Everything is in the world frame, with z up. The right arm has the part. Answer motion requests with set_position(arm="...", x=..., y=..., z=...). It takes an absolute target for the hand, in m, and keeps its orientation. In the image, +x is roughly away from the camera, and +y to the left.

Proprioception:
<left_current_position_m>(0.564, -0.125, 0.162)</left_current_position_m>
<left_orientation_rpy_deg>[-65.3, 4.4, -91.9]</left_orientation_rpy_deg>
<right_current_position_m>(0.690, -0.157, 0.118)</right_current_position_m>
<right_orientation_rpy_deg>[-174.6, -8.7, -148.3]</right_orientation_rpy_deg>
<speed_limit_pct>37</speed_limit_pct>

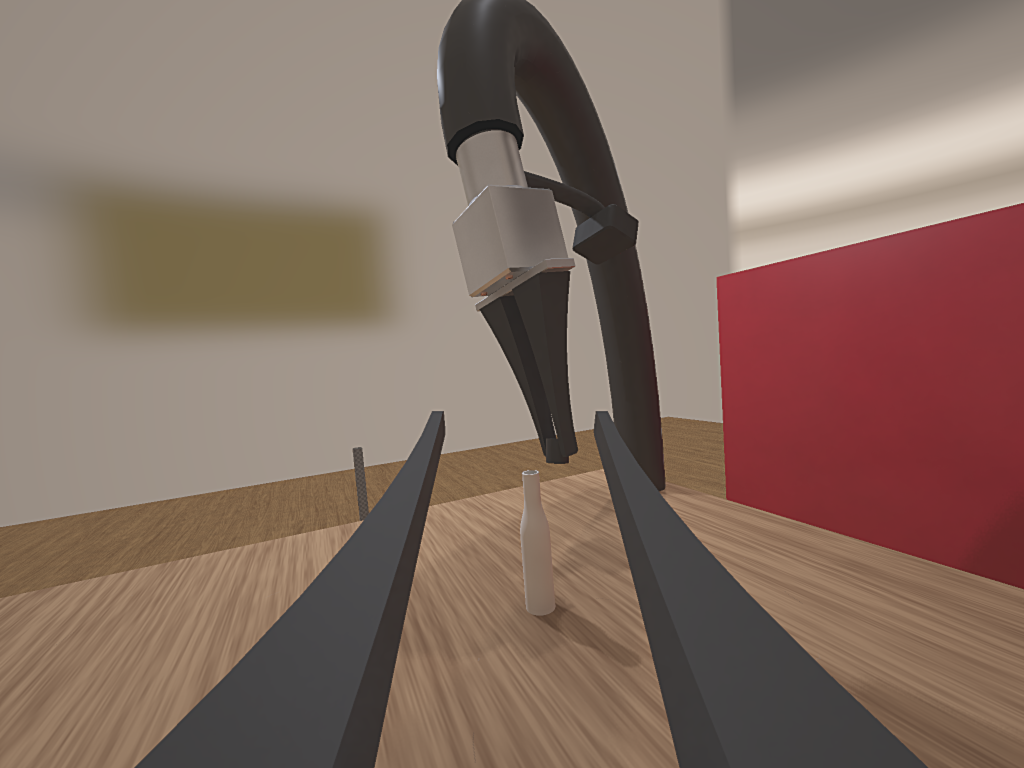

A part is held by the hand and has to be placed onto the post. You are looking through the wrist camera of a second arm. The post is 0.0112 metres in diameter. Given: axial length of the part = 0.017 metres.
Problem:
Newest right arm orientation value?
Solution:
[-174.6, -8.7, -148.3]

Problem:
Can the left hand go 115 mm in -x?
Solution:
set_position(arm="left", x=0.449, y=-0.125, z=0.162)
